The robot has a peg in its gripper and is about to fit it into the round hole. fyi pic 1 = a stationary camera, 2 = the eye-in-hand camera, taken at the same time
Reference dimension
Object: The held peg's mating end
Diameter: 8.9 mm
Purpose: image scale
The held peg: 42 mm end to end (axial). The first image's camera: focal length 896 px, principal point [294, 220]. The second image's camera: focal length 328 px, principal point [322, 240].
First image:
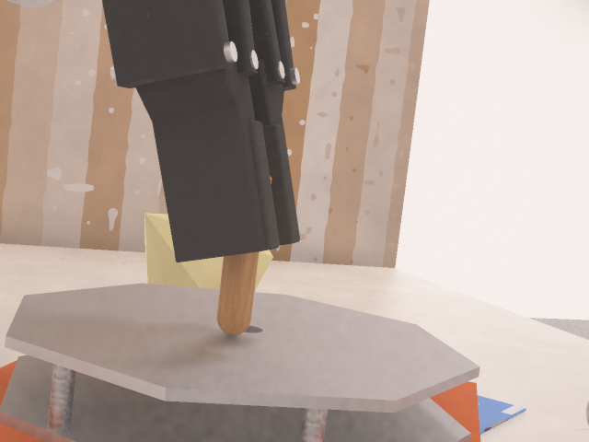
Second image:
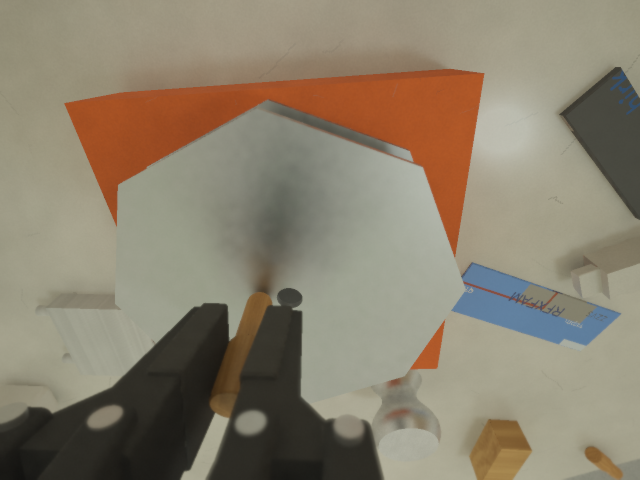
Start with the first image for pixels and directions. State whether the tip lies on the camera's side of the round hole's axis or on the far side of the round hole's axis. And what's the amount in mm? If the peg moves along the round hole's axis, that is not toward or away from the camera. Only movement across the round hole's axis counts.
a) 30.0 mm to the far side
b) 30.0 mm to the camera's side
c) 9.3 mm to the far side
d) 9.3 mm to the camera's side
d
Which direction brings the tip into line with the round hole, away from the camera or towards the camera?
away
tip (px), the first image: [232, 334]
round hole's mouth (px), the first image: [245, 328]
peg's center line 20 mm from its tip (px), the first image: [240, 257]
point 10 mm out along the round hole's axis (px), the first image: [250, 292]
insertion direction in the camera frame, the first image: [-0.12, 0.99, 0.09]
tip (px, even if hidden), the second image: [261, 296]
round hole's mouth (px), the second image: [289, 298]
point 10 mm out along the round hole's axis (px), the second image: [286, 318]
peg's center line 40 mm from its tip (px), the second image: [232, 400]
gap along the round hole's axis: 0.1 mm
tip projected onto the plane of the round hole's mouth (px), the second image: [261, 296]
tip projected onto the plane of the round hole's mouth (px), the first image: [232, 334]
